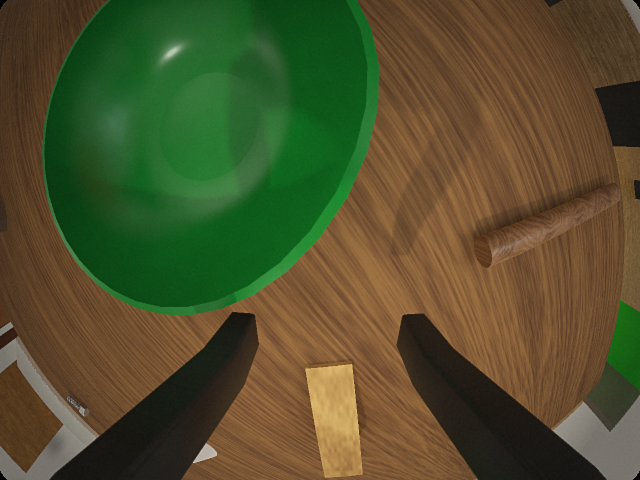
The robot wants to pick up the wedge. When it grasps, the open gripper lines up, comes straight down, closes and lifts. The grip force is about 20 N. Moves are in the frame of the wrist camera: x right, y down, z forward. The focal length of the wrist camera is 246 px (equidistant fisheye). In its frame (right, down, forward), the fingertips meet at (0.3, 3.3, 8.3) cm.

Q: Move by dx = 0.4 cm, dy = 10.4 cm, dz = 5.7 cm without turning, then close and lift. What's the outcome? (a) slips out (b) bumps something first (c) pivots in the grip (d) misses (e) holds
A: e

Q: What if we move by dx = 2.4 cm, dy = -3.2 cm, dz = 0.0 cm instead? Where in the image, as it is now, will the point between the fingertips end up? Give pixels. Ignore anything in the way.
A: (398, 244)

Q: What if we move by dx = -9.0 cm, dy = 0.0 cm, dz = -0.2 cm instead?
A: (125, 315)

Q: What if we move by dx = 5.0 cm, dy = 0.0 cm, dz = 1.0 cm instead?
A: (442, 317)

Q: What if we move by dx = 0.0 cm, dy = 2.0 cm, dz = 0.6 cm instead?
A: (327, 371)

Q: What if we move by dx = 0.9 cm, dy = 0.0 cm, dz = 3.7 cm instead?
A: (343, 306)

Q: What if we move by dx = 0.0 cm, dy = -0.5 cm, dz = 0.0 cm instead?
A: (328, 321)
